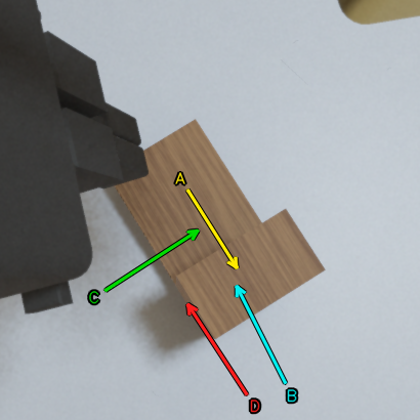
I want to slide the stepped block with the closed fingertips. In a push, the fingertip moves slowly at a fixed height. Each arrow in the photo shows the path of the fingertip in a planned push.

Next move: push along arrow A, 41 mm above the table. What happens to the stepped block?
It slides along with almost no turn.
